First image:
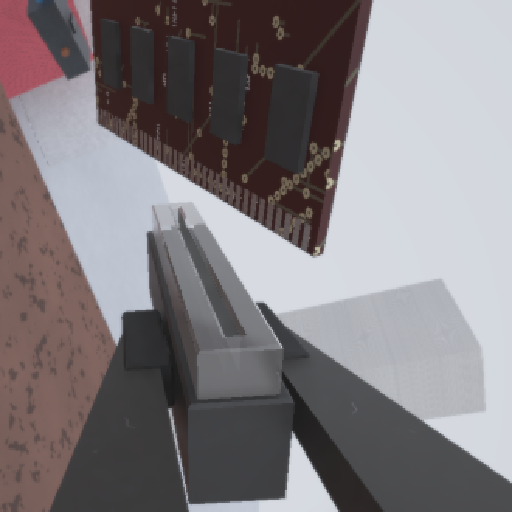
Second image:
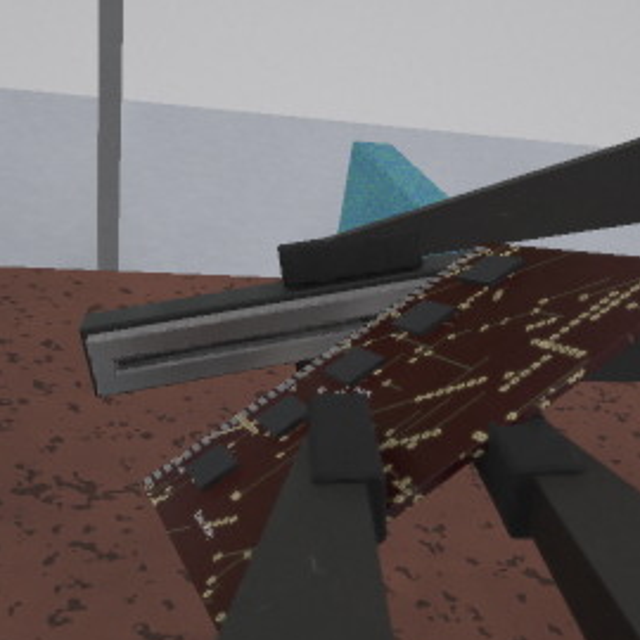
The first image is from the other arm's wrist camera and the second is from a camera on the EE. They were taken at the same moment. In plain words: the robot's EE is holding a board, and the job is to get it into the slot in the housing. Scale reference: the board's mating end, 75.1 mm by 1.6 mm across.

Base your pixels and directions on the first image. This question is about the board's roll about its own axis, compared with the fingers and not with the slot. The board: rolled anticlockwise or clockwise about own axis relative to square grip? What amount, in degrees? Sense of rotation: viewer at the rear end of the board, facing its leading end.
Anticlockwise, 29.1 deg
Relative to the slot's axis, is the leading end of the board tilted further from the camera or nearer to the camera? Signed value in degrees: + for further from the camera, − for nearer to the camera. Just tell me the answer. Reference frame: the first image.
9.6
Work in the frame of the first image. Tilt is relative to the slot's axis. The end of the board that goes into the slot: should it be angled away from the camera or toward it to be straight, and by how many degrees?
Toward the camera, 9.6°
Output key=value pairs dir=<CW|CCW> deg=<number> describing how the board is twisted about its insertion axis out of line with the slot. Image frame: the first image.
dir=CCW deg=22.5
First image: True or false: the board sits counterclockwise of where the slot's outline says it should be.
True.
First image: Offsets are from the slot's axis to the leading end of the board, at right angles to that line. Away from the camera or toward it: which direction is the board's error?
Away from the camera.
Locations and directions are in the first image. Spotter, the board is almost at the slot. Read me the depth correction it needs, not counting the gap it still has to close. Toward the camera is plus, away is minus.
+1.3 mm
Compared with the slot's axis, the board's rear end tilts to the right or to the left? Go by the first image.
Right
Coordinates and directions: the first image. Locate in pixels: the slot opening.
(195, 250)
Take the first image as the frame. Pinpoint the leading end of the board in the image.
(180, 172)
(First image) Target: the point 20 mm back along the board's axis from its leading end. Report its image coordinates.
(183, 46)
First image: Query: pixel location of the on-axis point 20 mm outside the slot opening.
(194, 138)
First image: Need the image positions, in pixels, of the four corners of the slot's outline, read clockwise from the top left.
(171, 208), (179, 207), (239, 329), (224, 330)
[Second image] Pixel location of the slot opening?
(312, 332)
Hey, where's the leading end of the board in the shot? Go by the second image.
(318, 362)
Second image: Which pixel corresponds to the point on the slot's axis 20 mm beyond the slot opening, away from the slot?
(331, 354)
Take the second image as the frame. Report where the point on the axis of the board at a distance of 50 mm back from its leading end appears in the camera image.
(449, 428)
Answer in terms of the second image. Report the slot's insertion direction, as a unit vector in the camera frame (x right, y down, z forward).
[-0.17, -0.35, 0.92]
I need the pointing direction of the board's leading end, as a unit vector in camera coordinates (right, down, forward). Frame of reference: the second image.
[-0.33, -0.29, 0.90]
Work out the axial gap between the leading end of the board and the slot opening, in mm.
14.2 mm
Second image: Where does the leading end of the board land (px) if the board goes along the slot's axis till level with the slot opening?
(305, 345)
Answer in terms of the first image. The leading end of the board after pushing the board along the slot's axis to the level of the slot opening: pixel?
(181, 249)
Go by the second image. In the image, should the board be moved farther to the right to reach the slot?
Yes
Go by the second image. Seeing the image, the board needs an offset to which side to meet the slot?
The right
